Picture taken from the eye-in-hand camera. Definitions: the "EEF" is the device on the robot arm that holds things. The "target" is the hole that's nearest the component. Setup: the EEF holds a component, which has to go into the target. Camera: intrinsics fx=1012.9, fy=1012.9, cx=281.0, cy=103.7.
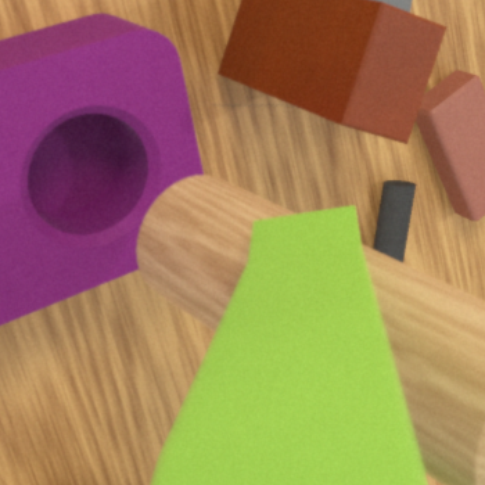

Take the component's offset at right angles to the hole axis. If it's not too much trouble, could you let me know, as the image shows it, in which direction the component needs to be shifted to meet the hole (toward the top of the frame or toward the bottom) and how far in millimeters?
Toward the top of the frame, 7 mm
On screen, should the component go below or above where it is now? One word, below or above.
above
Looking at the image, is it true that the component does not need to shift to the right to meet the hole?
Yes
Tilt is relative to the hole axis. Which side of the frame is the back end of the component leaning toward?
Right
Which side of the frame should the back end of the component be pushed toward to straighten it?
Left
